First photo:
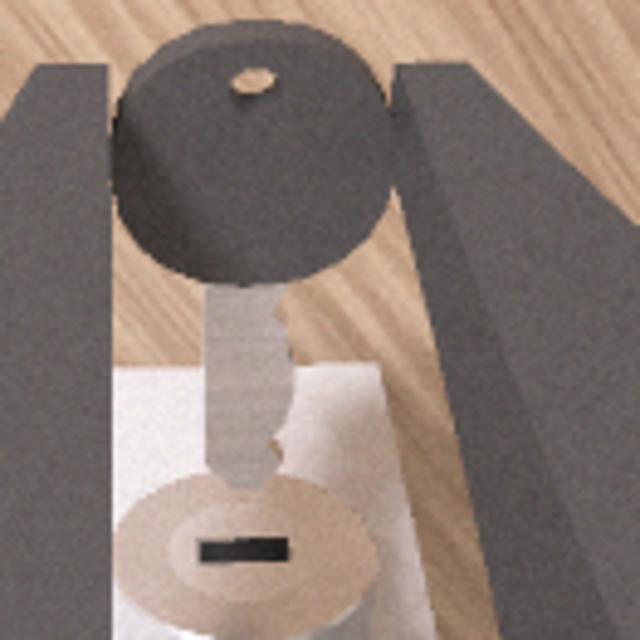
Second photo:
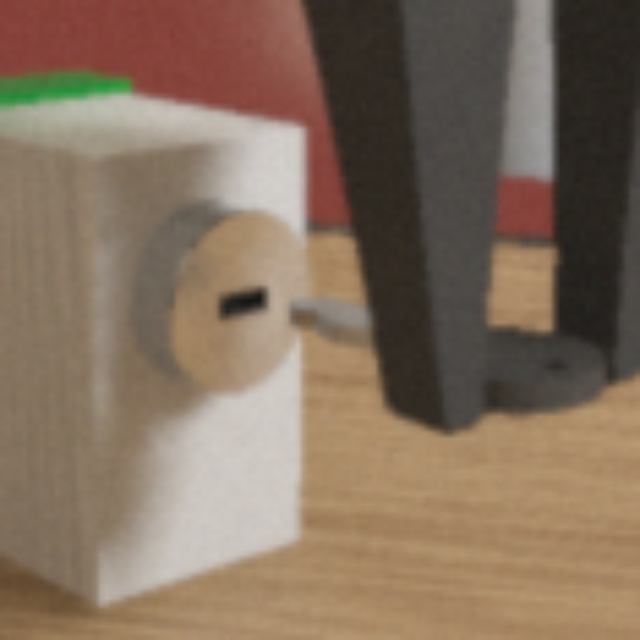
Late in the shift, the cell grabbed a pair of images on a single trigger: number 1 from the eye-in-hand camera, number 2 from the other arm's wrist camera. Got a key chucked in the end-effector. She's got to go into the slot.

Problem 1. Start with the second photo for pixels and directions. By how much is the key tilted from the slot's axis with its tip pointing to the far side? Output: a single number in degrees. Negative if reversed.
-1
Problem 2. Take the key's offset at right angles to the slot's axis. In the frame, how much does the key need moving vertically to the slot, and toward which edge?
1 mm, toward the bottom edge
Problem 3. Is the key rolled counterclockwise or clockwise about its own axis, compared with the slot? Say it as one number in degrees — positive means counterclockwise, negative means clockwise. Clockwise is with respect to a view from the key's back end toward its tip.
0
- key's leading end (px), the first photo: (247, 478)
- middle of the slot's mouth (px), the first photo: (243, 550)
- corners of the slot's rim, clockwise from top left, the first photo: (196, 539), (288, 537), (291, 561), (197, 564)
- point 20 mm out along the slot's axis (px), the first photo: (251, 383)
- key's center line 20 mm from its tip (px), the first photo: (250, 297)
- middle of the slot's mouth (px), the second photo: (243, 303)
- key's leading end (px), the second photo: (295, 309)
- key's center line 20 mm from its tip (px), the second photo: (412, 342)
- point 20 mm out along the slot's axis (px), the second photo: (350, 335)
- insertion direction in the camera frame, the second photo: [-0.63, -0.14, 0.76]
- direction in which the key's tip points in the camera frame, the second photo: [-0.65, -0.14, 0.75]
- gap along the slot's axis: 10 mm
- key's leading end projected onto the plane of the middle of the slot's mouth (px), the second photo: (244, 294)
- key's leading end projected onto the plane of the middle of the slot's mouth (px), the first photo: (243, 558)
